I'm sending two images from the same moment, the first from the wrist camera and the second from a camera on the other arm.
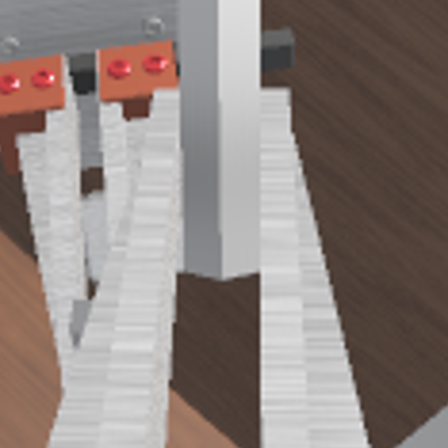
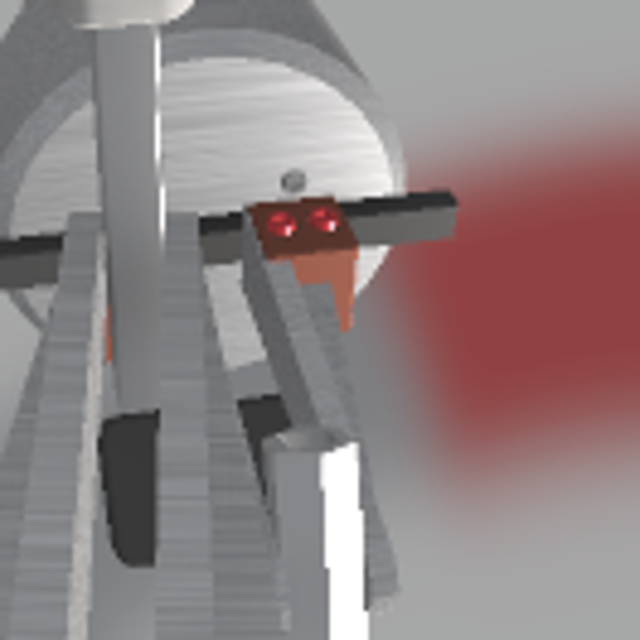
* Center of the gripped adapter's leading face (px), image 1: (223, 264)
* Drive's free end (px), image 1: (90, 315)
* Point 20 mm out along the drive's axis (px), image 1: (69, 236)
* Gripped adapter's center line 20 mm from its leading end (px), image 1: (221, 137)
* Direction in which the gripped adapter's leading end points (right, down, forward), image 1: [0.00, 0.96, 0.26]
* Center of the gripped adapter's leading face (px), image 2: (308, 439)
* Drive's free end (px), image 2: (141, 393)
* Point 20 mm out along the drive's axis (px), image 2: (147, 493)
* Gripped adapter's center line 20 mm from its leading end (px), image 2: (317, 572)
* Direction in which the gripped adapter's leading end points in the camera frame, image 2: [-0.10, -0.98, -0.16]
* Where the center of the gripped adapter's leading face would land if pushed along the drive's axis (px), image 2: (313, 385)
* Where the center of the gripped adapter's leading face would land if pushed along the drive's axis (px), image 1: (225, 303)
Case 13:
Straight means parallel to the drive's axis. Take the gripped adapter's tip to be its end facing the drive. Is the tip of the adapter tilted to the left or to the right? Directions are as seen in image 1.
The tip is tilted to the left.
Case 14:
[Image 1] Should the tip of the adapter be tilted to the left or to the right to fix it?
The tip should be tilted to the right.
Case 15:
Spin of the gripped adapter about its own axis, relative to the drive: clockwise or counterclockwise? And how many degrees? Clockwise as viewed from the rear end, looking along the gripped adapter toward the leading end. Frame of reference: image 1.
0°
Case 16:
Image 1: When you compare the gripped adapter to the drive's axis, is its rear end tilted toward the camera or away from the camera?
Away
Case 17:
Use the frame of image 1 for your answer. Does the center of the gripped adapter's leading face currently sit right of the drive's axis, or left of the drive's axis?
Right
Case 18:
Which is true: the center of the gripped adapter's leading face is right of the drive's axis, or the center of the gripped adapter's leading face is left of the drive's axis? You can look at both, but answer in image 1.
Right
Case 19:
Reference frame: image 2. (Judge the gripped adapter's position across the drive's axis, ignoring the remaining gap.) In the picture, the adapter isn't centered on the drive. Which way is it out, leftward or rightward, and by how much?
Rightward, 22.0 mm
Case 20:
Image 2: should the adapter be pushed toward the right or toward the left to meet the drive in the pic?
toward the left
